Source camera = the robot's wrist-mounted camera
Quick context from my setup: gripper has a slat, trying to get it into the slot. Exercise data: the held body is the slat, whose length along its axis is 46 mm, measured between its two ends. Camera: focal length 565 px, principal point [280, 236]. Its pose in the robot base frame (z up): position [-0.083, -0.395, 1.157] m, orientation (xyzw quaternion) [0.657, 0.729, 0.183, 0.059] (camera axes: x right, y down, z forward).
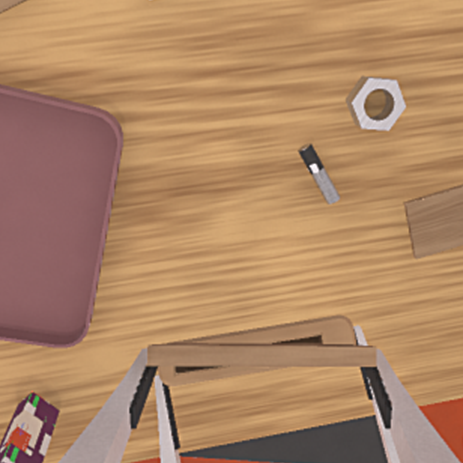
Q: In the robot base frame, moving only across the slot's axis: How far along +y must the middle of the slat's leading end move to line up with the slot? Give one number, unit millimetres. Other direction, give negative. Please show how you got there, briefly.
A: Move right ≈ -5.2 mm, along [-0.13, 0.98, 0.15]
Move toward the bottom of the picture ≈ 2.0 mm, along [0.87, 0.04, 0.50]
y: -5.2 × 0.98 + 2.0 × 0.04 = -5.0 mm
Answer: -5.0
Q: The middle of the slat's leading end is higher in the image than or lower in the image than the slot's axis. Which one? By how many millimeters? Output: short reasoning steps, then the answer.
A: Leading end at [260, 351], slot at [248, 354]
Gap along the axis ≈ 28.3 mm
Pushed straight in, it lands at [263, 348]
Its miss has a component of 5.7 px toward the top of the picture
Scale that way ≈ 2.81 px/mm
Offset = 5.7 / 2.81 = 2.0 mm
Answer: 2.0 mm higher
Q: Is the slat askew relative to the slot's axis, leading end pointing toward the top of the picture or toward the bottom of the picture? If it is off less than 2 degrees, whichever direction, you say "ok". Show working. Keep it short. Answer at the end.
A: Leading end at [260, 351]
30 mm back along its center line: [262, 354]
If it were straight, that would be at [256, 354]
The difference has a component of 0.7 px toward the top of the picture
At about 3.9 px/mm, that's 0.7 / 3.9 = 0.2 mm
Its back end leans asin(0.2 / 30) = 0° that way
Answer: ok
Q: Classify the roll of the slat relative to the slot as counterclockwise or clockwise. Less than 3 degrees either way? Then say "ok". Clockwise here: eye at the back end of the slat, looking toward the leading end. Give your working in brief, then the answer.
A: Across its leading end, its midline runs from [174, 350] to [345, 351]
Matched to the slot, that would run from [175, 365] to [344, 337]
So it's rolled about 9° clockwise
Answer: Clockwise
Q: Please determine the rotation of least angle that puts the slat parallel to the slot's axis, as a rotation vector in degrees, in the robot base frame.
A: [2, 0, 1]
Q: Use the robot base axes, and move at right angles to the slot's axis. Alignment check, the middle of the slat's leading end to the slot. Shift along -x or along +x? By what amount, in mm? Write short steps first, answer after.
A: Move right ≈ -5.2 mm, along [-0.13, 0.98, 0.15]
Move toward the bottom of the picture ≈ 2.0 mm, along [0.87, 0.04, 0.50]
x: -5.2 × -0.13 + 2.0 × 0.87 = 2.4 mm
Answer: 2.4 mm +x
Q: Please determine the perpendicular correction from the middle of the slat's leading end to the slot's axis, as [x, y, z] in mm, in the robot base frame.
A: [2.4, -5.0, 0.2]
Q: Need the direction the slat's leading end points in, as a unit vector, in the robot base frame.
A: [0.49, 0.15, -0.86]
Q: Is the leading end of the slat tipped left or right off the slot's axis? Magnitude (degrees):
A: 3 degrees left
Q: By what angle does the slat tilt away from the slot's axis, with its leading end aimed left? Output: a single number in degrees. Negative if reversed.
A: 3
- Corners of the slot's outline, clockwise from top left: [173, 359], [321, 335], [323, 349], [175, 374]
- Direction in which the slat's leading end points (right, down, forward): [-0.05, 0.17, 0.98]
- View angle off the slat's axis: 2 degrees
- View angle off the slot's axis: 4 degrees
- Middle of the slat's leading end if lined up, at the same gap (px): [244, 357]
